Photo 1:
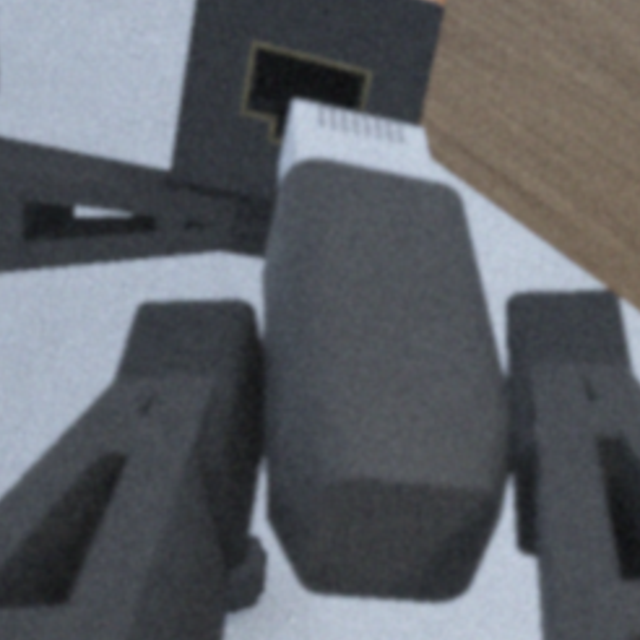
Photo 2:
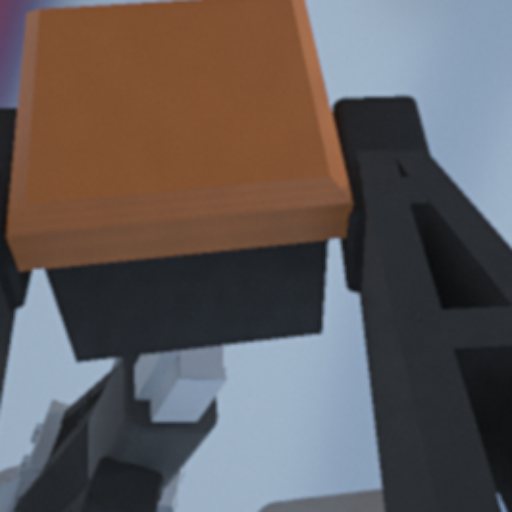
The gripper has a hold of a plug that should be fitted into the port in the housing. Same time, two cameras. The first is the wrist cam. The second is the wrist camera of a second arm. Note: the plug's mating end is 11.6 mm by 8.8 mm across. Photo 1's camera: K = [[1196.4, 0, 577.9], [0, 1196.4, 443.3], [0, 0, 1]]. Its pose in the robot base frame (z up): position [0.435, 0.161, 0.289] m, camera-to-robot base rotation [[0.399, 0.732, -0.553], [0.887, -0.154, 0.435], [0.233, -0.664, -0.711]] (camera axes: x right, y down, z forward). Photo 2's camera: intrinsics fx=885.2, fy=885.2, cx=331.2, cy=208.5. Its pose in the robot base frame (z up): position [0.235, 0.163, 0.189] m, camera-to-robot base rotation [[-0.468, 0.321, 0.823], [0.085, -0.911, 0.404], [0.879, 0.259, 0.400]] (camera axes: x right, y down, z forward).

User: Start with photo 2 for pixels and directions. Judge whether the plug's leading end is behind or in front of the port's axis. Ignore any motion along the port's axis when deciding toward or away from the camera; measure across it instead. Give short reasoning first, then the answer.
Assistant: Tip at (200, 339), port at (193, 249)
Gap along the axis ≈ 25.6 mm
Pushed straight in, it lands at (184, 218)
Its miss has a component of 31.7 px away from the viewer
Scale that way ≈ 6.97 px/mm
Offset = 31.7 / 6.97 = 4.5 mm
Final answer: behind

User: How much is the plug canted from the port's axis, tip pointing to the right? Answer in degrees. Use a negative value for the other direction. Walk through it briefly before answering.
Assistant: Tip at (200, 339)
30 mm back along its center line: (147, 422)
If it were straight, that would be at (213, 438)
The difference has a component of 63.5 px to the left
At about 6.35 px/mm, that's 63.5 / 6.35 = 10.0 mm
Its rear end leans asin(10.0 / 30) = 19° that way, so its tip points to the right
Final answer: 19

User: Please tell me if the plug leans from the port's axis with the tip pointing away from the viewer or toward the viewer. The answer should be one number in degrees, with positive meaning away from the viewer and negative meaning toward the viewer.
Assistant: -7

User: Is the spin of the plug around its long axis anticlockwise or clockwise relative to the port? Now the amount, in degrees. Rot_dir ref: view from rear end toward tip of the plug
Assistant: clockwise, 1°

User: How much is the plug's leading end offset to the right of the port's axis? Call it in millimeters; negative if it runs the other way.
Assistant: -0.5
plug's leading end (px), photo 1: (351, 145)
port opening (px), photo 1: (306, 92)
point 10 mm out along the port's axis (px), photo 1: (304, 103)
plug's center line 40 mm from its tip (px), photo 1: (388, 450)
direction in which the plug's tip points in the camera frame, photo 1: [-0.20, -0.68, 0.70]
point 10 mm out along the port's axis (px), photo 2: (200, 301)
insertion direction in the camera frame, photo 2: [0.04, -0.64, -0.76]
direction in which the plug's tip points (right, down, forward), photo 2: [0.39, -0.55, -0.74]
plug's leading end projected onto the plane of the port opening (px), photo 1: (346, 109)
